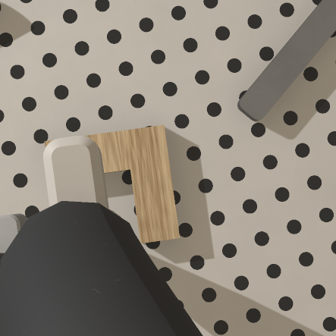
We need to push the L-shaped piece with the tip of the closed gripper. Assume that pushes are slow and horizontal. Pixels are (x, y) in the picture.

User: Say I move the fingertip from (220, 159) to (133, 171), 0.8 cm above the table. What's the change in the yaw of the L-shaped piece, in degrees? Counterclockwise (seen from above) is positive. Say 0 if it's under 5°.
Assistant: 0
